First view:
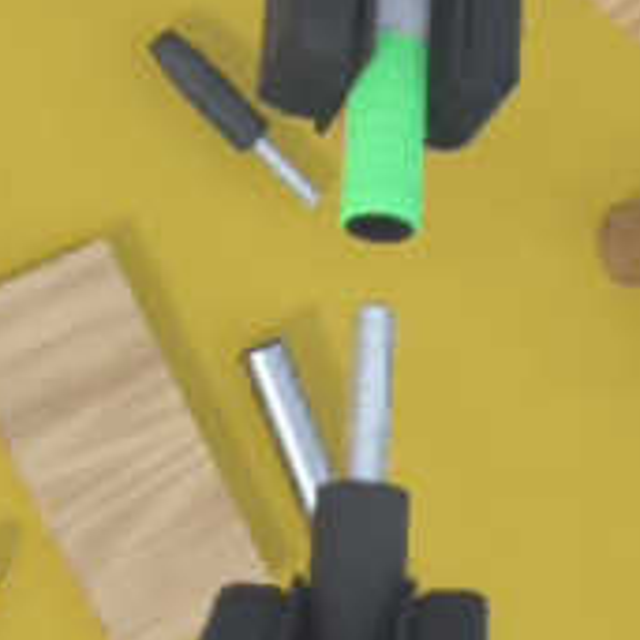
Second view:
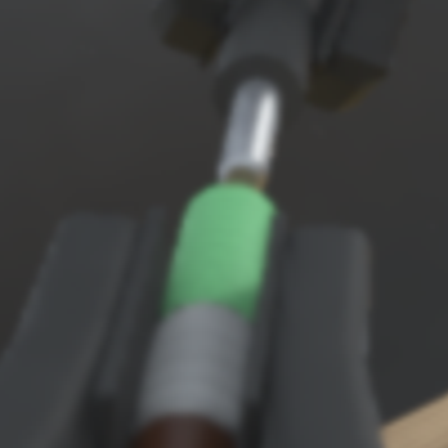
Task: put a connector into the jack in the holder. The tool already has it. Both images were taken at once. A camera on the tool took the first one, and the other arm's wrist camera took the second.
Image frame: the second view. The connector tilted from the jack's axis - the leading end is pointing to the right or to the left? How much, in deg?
0 degrees

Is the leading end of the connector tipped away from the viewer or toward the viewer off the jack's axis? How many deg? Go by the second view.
0 degrees

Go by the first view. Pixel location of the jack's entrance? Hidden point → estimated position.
(379, 227)

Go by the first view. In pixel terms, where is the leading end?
(374, 307)

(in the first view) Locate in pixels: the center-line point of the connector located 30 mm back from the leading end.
(354, 624)

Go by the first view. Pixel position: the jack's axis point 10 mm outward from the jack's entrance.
(373, 325)

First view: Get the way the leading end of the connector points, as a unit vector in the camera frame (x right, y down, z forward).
[0.01, -0.96, 0.29]

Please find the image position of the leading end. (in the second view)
(241, 179)

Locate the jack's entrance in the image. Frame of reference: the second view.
(231, 224)

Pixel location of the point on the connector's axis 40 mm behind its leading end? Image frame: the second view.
(275, 14)

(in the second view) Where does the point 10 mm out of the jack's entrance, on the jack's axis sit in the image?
(242, 171)

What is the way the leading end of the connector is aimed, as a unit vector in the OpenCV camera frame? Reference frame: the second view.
[0.05, 0.38, -0.92]

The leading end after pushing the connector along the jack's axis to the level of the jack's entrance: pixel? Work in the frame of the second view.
(232, 223)

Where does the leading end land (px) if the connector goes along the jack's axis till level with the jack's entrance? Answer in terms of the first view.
(379, 227)
